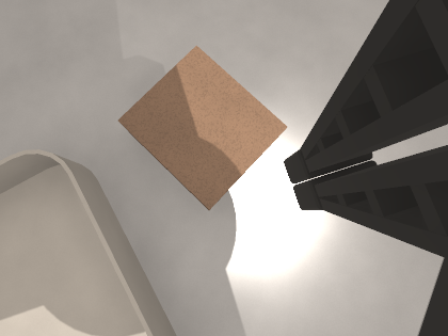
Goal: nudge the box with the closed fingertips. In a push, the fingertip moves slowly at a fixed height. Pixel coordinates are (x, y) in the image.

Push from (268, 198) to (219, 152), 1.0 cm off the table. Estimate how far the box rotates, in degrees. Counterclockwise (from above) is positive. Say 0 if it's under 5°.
0
